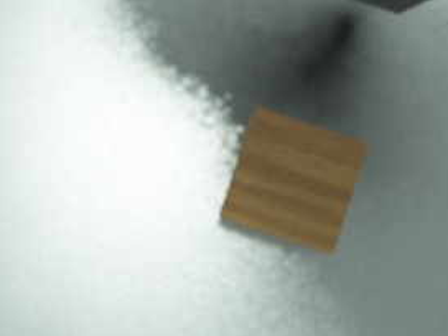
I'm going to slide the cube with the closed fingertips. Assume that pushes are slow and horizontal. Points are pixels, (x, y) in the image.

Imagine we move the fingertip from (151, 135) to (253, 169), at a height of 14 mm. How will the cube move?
It slides along with almost no turn.
